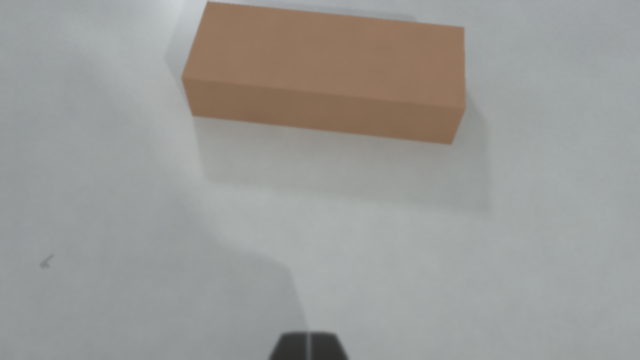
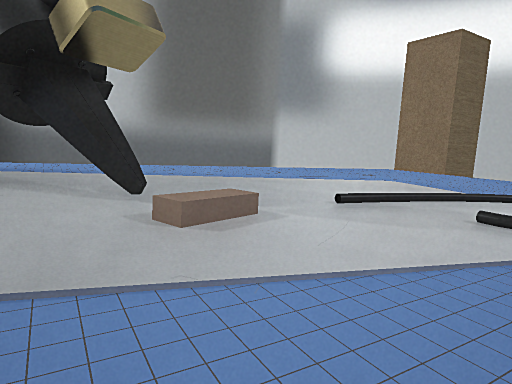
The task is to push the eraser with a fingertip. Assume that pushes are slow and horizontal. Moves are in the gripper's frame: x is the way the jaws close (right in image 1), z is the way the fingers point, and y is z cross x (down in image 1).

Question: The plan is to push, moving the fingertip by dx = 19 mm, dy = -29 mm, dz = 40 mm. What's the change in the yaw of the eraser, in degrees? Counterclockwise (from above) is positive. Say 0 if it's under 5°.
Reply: 20
